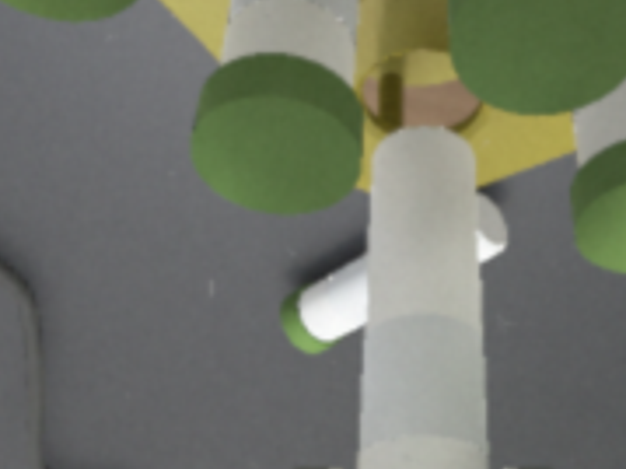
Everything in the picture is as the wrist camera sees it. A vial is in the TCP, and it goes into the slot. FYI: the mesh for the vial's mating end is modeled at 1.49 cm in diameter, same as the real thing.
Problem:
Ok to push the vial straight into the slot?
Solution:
Yes. It's lined up and straight, so slide it straight in.
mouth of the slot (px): (422, 104)
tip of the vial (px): (423, 158)
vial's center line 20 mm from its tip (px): (423, 269)
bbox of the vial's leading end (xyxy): [378, 125, 469, 188]
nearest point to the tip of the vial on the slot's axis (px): (422, 156)
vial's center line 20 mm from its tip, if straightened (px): (424, 269)
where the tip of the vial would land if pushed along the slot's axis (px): (423, 106)
